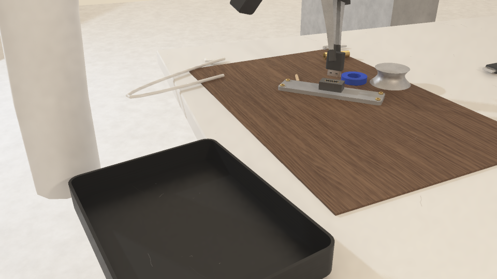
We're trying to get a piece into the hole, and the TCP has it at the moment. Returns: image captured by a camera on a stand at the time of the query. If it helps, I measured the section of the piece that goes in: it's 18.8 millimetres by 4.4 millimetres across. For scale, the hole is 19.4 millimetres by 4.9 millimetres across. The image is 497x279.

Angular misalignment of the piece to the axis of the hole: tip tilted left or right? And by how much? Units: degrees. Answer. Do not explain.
left, 1 degree

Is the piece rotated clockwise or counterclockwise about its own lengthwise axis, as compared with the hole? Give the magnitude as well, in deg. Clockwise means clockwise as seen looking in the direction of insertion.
Can't tell exactly from this view: somewhere between 19 degrees clockwise and 15 degrees counterclockwise. A closer look or another angle would help.

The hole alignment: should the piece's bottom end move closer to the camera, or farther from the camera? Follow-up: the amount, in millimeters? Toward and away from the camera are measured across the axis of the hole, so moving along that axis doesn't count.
Hard to tell from this view: somewhere between 9 mm closer and 9 mm farther. I'd look again from closer, or from another side.
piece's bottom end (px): (333, 76)
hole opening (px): (332, 81)
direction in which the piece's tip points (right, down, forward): [-0.02, 0.90, 0.44]
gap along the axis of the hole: 9 mm
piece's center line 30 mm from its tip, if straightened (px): (335, 55)
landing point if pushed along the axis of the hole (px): (333, 81)
